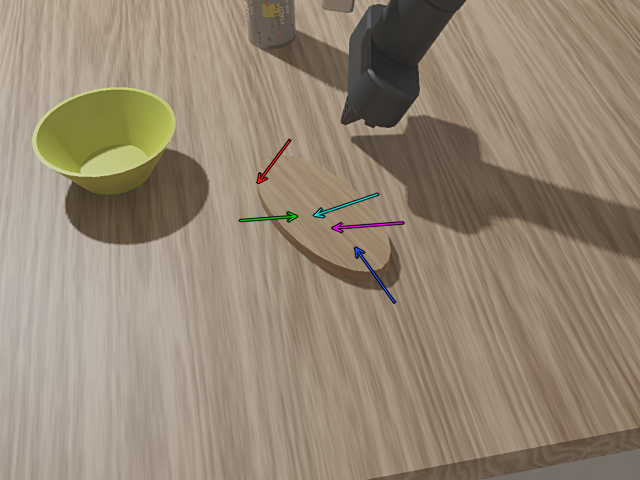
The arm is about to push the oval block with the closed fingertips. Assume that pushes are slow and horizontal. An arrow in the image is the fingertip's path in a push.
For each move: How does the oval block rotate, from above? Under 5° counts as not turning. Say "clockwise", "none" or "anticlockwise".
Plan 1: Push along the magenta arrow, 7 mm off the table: clockwise
